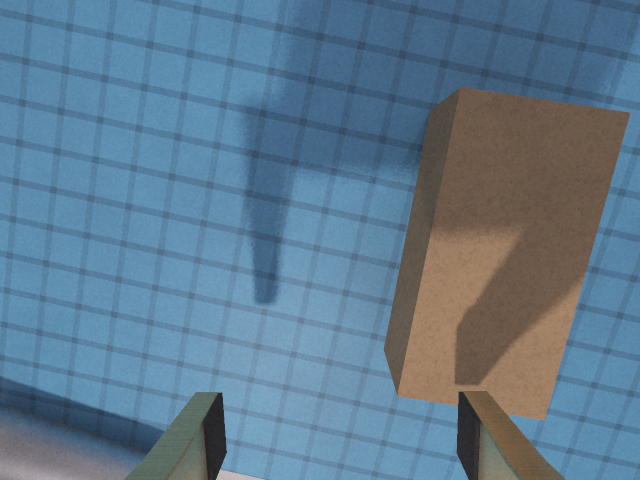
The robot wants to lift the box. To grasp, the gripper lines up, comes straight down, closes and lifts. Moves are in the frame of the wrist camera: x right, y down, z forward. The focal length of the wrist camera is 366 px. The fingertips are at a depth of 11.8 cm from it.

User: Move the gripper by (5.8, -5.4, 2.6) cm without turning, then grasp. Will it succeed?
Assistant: Yes.

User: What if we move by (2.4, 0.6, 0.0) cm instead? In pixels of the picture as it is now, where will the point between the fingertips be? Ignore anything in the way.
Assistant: (413, 441)
